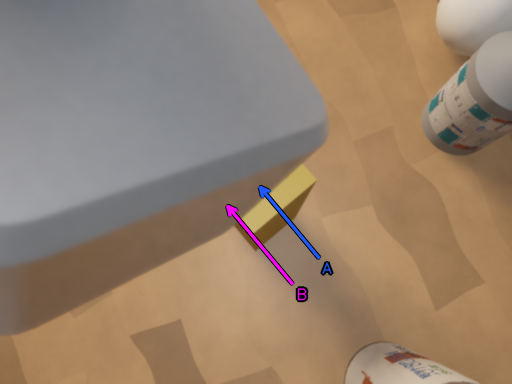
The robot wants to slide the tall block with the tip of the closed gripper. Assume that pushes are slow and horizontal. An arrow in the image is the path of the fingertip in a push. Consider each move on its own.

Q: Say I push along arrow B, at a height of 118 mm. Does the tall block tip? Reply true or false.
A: true

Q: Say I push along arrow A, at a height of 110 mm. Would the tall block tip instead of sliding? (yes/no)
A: yes
